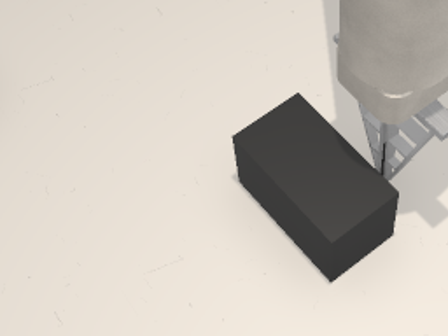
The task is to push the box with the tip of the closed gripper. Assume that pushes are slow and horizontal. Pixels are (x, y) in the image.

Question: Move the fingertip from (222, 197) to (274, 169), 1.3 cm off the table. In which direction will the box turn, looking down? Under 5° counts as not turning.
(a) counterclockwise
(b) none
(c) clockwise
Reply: c
